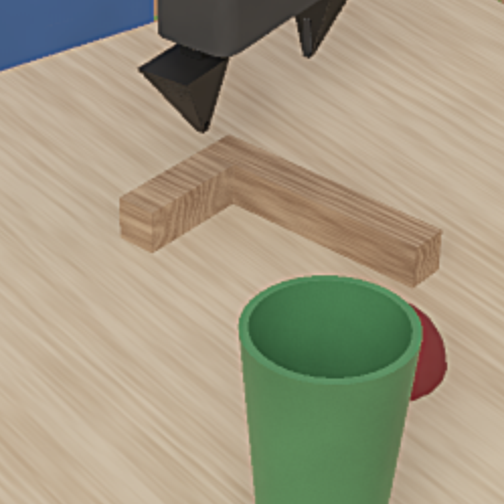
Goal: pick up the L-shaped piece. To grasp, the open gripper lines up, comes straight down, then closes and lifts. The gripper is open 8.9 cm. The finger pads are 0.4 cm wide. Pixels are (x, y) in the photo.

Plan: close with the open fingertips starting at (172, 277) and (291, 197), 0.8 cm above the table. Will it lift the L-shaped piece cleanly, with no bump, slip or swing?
No.
